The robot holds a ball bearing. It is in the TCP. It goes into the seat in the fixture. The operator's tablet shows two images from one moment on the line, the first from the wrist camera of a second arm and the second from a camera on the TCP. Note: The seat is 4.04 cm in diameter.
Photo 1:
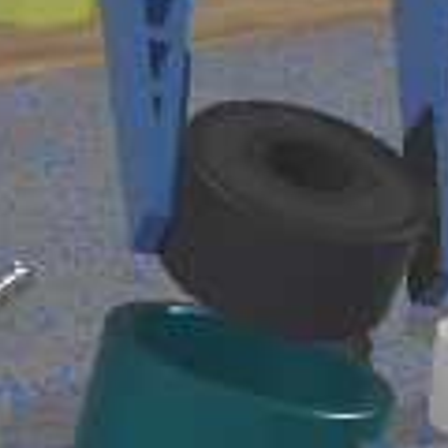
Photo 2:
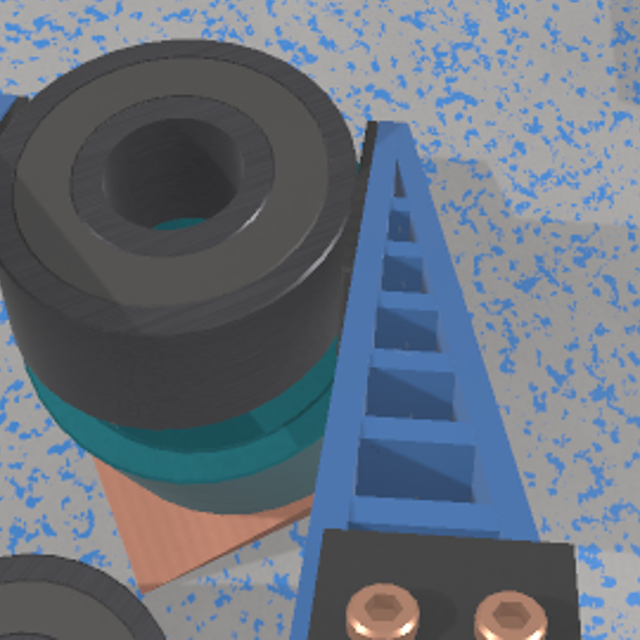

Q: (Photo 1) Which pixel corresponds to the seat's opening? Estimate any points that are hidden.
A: (251, 352)
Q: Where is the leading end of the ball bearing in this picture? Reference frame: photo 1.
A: (274, 262)
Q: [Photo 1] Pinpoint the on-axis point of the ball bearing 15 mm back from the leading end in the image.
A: (302, 185)
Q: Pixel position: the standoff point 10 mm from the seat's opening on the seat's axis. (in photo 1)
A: (268, 295)
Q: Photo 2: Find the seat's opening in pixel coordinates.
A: (209, 280)
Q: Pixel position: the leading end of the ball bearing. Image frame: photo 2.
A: (184, 271)
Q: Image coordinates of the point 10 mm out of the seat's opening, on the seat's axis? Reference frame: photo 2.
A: (196, 260)
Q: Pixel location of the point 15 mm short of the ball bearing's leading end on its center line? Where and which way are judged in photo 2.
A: (175, 193)
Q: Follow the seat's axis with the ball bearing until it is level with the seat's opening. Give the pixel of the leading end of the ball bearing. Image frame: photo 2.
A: (204, 300)
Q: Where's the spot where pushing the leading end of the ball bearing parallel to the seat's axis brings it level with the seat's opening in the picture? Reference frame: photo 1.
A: (250, 348)
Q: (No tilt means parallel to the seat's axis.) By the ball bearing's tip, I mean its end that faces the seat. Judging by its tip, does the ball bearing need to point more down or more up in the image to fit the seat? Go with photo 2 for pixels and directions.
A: up
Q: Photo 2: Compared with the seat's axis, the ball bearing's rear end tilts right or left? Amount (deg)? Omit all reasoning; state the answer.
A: Right, 3.2 degrees
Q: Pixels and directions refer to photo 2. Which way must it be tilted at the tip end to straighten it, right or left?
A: right
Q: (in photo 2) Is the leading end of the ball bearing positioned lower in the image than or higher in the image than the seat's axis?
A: Lower
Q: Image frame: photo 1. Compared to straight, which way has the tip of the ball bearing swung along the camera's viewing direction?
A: Away from the camera
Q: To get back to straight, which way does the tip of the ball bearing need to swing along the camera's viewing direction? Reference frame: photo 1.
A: Toward the camera
